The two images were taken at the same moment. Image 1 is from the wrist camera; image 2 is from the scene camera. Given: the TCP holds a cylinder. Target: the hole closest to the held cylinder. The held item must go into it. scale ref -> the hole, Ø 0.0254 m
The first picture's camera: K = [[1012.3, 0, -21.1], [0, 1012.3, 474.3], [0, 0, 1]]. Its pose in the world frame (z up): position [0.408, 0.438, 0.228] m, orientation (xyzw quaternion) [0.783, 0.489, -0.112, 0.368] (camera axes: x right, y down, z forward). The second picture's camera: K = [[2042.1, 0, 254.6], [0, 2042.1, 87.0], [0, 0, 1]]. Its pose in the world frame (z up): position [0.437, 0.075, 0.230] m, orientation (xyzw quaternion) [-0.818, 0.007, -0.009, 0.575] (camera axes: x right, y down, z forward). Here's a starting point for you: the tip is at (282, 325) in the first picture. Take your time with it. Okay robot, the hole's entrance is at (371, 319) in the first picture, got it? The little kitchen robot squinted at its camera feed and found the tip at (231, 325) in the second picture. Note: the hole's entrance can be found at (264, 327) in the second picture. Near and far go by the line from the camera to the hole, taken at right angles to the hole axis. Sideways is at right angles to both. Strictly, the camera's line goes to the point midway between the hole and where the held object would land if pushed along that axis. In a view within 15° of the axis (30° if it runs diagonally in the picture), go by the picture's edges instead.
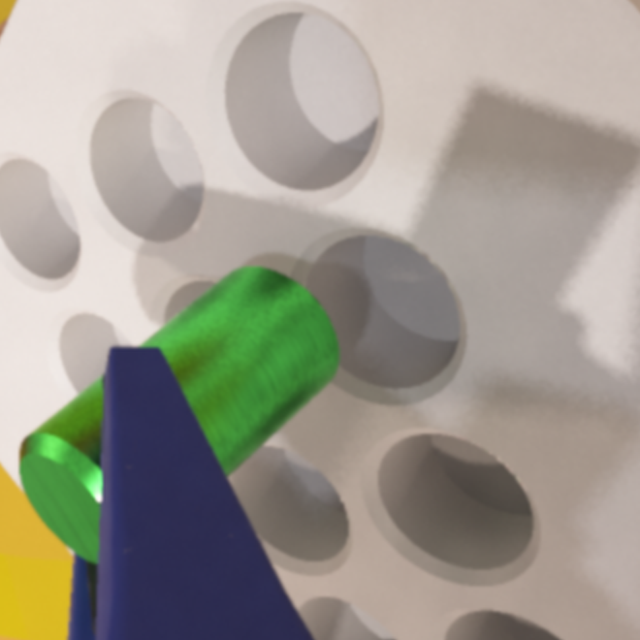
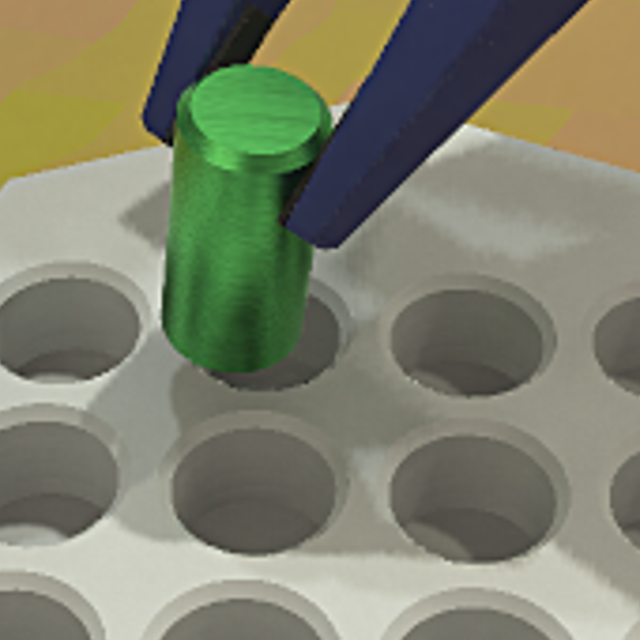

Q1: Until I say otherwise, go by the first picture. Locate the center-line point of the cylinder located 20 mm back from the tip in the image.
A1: (198, 397)

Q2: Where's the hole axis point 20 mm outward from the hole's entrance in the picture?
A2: (293, 380)

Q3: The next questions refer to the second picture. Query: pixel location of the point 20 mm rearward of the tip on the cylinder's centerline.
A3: (241, 239)

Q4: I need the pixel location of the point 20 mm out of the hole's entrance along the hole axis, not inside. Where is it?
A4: (263, 236)

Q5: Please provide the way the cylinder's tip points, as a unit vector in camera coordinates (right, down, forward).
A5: [-0.08, 0.73, 0.67]

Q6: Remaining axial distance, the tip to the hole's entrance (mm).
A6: 8.5 mm

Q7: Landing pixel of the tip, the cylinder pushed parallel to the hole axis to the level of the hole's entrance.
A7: (232, 363)

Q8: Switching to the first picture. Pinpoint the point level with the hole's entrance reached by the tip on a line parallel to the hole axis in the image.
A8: (313, 301)

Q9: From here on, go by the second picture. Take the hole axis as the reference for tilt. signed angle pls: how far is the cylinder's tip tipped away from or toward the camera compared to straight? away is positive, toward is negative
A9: +5°

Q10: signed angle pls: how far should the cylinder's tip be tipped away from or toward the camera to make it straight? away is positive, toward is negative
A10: -5°

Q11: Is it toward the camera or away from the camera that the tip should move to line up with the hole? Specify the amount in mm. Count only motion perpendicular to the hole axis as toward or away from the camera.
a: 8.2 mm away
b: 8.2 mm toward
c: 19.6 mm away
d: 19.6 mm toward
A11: a

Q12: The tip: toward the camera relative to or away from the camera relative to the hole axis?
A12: toward

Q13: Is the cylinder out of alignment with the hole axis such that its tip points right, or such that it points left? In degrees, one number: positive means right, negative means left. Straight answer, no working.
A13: -5

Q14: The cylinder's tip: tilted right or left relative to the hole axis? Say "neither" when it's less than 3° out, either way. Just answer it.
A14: left

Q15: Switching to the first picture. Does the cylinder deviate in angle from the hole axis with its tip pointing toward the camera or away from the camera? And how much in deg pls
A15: 6° toward

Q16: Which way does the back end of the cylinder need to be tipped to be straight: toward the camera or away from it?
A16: The back end needs to be tipped toward the camera.
